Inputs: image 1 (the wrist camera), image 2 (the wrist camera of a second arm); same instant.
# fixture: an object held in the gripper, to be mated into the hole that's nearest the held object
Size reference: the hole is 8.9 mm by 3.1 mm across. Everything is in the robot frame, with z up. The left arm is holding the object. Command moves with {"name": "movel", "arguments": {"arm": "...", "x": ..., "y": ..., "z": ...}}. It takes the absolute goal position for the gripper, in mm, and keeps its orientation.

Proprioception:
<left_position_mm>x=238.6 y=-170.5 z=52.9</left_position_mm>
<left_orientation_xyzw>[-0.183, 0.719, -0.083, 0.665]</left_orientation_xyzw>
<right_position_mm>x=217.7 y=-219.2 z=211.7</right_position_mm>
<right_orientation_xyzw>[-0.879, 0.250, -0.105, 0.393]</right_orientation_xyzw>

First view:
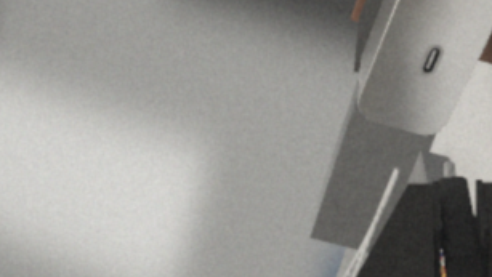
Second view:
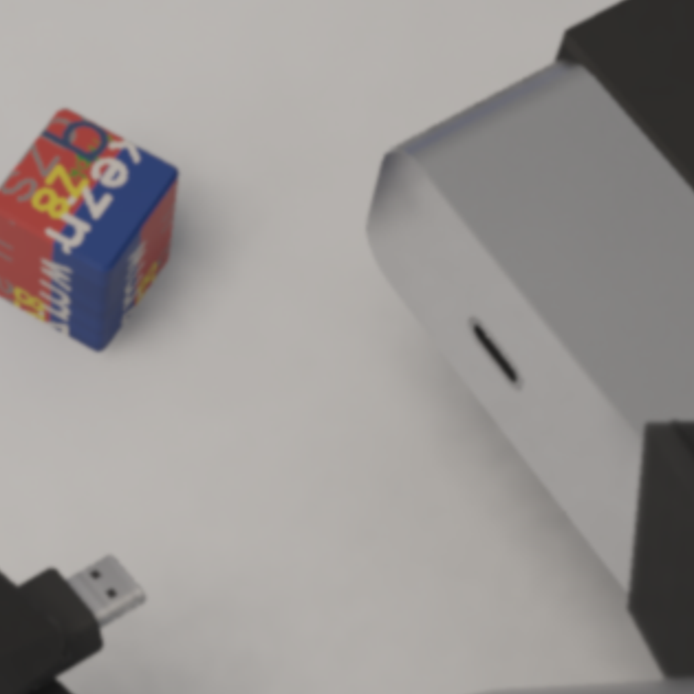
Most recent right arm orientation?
[-0.879, 0.250, -0.105, 0.393]
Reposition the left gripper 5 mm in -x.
{"name": "movel", "arguments": {"arm": "left", "x": 233.6, "y": -170.5, "z": 52.9}}
